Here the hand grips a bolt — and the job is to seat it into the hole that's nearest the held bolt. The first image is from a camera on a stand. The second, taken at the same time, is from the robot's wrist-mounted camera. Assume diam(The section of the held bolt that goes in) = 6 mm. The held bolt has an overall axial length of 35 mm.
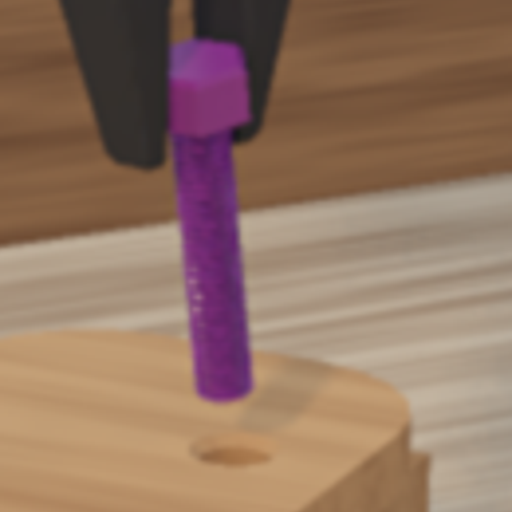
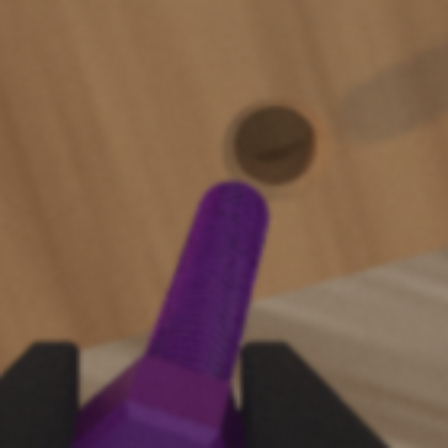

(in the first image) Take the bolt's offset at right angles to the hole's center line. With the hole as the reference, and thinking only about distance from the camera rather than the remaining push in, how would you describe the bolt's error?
Closer to the camera than the target

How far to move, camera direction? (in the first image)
4.5 mm away from the camera.

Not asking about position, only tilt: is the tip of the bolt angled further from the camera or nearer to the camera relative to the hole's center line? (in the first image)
further

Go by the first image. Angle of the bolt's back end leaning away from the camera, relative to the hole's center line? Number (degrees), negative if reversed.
-10

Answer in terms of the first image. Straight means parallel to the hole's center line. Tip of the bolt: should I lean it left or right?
Left.

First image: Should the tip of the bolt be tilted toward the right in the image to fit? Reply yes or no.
no
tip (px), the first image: x=225, y=389
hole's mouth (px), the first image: x=235, y=449
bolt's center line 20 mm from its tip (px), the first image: x=207, y=208
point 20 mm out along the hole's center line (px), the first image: x=236, y=259
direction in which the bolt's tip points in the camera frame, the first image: [0.07, 0.84, 0.54]
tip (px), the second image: x=234, y=212
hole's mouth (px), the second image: x=276, y=150
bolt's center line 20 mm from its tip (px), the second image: x=194, y=344
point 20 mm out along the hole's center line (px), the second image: x=300, y=249
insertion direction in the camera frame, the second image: [0.00, -0.18, 0.98]
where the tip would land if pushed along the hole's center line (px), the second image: x=229, y=175
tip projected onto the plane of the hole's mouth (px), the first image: x=224, y=465

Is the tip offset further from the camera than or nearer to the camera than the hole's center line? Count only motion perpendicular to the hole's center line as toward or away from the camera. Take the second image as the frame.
further
